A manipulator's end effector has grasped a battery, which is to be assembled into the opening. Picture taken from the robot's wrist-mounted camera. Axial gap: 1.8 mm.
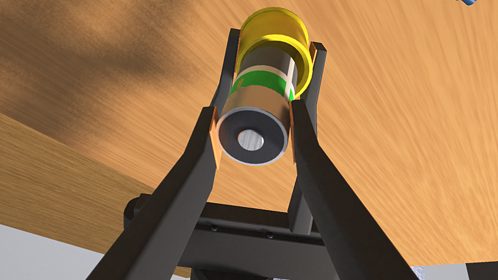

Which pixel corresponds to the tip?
(269, 73)
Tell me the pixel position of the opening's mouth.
(274, 71)
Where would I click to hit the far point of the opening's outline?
(275, 98)
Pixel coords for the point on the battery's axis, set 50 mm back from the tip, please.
(250, 138)
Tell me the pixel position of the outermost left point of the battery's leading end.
(241, 72)
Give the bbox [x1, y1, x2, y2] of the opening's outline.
[243, 42, 304, 98]
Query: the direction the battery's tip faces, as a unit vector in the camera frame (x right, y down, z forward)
[0.17, -0.60, 0.78]
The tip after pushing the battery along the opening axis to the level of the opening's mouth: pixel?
(268, 71)
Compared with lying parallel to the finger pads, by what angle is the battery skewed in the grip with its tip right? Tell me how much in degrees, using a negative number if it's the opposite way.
8
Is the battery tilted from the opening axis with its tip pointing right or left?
right
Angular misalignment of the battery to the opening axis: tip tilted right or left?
right
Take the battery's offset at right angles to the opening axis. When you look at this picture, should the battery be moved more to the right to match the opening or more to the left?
right
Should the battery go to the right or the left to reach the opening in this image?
The right
